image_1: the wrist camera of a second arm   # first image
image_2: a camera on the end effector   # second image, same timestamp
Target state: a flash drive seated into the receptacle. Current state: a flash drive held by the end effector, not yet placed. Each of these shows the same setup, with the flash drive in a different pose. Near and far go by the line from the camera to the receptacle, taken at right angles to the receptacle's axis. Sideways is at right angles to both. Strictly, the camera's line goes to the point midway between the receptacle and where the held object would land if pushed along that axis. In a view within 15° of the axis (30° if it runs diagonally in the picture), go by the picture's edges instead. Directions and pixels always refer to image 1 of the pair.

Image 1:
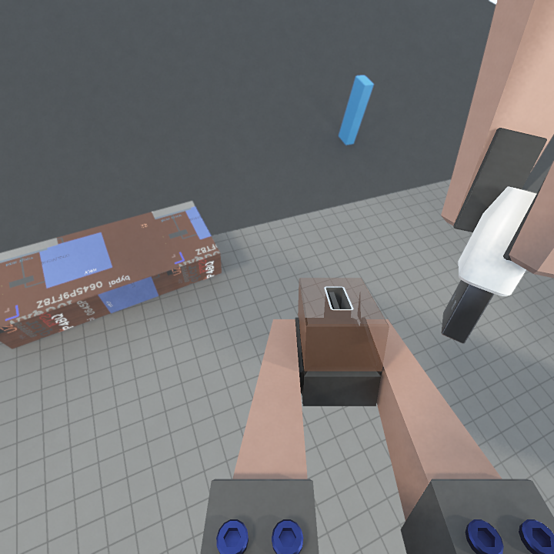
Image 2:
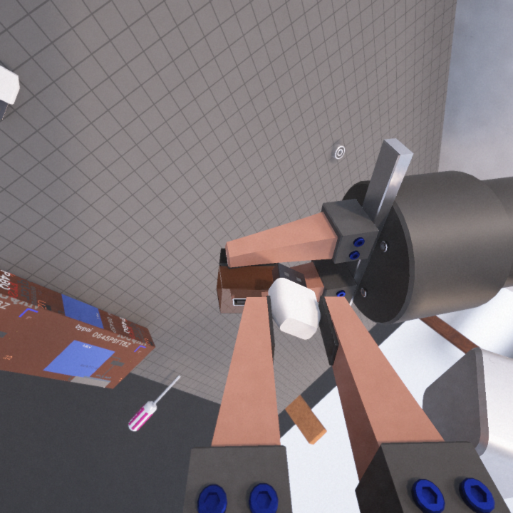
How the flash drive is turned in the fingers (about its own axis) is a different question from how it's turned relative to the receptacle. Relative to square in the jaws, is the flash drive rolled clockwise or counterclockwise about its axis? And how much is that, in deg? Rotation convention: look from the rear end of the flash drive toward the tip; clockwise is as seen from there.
28° clockwise
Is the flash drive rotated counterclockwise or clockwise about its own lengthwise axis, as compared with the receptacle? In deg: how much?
29° clockwise
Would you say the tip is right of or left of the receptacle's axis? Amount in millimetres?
26.1 mm right
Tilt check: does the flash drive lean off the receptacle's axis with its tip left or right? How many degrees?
13° left
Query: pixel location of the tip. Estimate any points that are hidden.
(452, 327)
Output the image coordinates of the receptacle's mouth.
(337, 297)

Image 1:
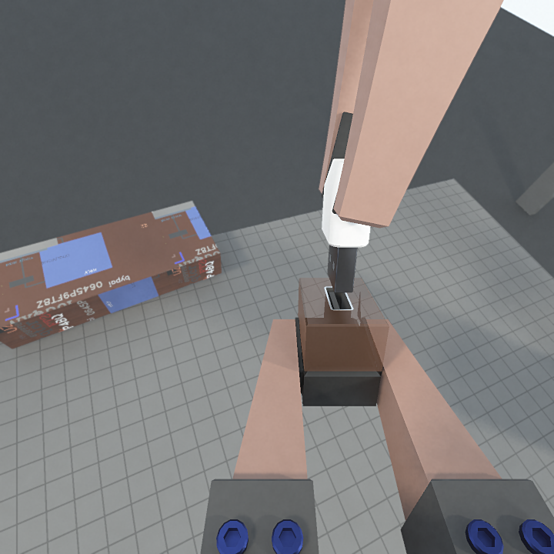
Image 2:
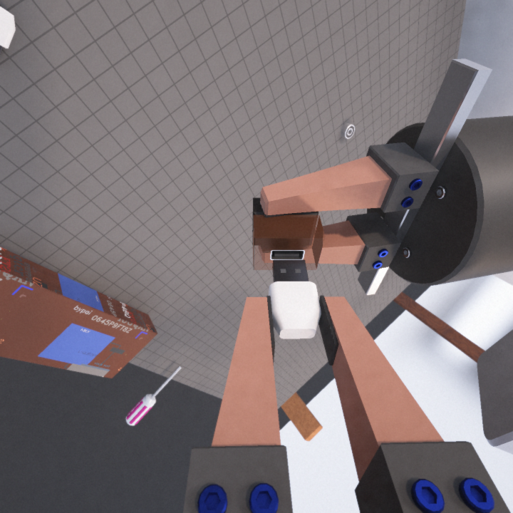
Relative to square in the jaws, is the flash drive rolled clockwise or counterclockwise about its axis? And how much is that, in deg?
0°
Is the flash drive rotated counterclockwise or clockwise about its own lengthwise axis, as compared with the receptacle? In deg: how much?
0°
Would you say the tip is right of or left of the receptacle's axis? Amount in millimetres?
0.0 mm
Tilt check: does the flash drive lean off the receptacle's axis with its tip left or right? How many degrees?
0°
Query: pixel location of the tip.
(339, 282)
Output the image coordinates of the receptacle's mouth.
(337, 297)

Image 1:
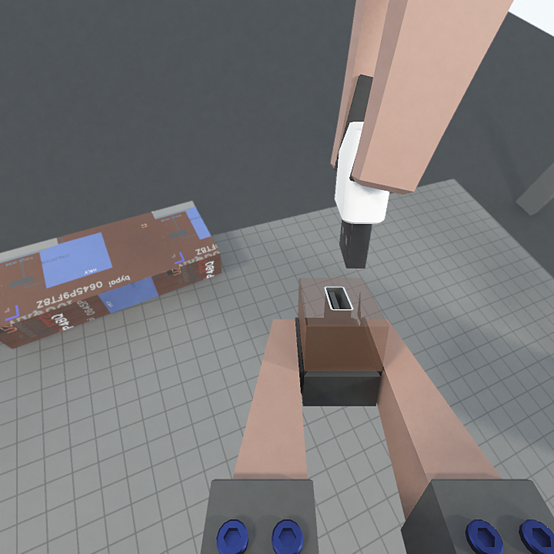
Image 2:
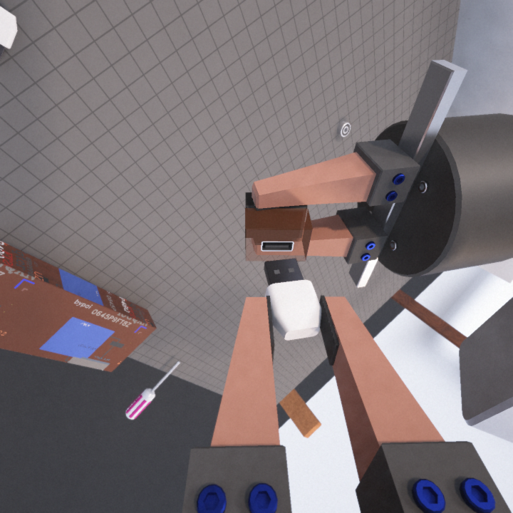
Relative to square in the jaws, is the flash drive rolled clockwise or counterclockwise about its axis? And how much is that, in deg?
2° clockwise
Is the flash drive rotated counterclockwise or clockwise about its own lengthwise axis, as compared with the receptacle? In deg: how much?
1° clockwise
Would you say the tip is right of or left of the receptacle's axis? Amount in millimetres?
2.4 mm right
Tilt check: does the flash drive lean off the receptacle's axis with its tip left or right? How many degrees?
1° left
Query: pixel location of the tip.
(351, 256)
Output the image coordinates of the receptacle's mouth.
(337, 297)

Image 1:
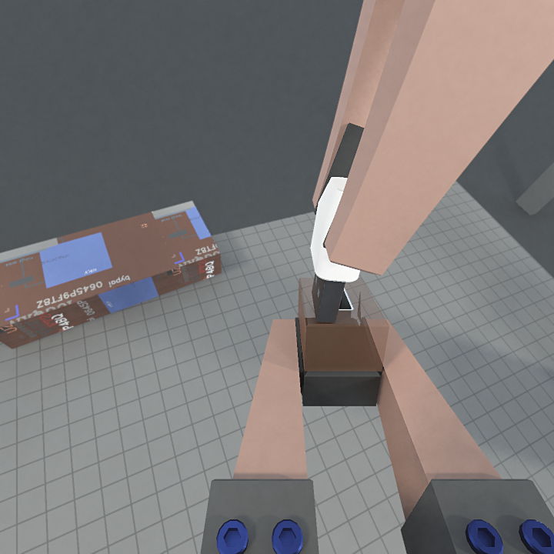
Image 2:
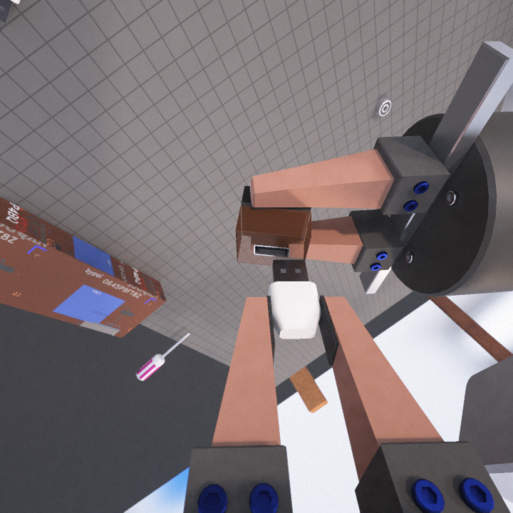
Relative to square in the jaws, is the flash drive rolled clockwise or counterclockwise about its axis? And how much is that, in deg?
0°
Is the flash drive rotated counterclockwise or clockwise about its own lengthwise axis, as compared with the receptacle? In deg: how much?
0°
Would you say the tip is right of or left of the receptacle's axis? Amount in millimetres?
3.6 mm left
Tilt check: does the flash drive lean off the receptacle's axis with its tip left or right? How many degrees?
7° left
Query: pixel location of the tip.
(322, 306)
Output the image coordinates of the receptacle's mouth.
(337, 297)

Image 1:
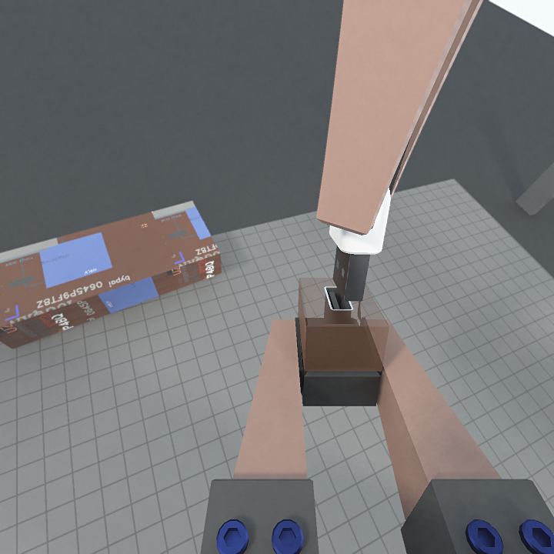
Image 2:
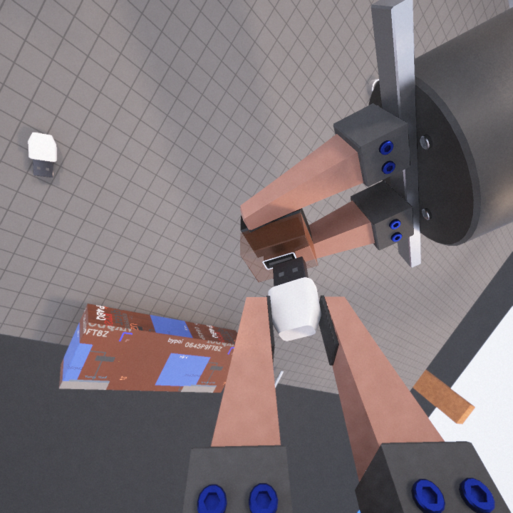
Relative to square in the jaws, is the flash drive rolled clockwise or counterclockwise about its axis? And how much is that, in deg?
28° counterclockwise
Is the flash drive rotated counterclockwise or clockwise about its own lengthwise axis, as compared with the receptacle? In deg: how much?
3° counterclockwise
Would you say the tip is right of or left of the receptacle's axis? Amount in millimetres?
2.0 mm right
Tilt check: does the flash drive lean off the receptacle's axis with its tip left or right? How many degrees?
2° left
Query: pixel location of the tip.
(346, 290)
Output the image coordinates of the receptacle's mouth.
(337, 297)

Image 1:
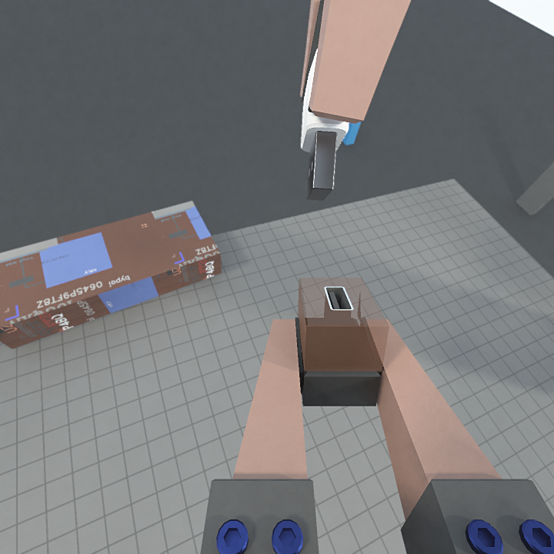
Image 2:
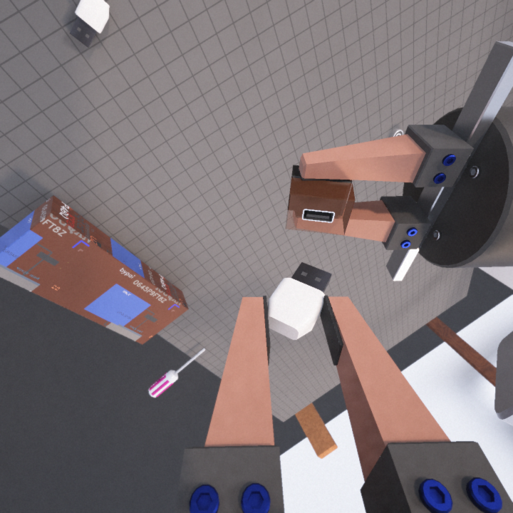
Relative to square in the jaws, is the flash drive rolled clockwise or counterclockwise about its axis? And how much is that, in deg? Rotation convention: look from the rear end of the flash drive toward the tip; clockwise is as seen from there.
2° clockwise
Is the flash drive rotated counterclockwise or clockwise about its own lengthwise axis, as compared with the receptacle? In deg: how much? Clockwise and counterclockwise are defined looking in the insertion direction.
0°
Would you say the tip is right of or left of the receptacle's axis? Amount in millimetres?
6.2 mm left
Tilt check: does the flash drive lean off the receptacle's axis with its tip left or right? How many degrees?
0°
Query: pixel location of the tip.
(319, 195)
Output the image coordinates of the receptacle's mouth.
(337, 297)
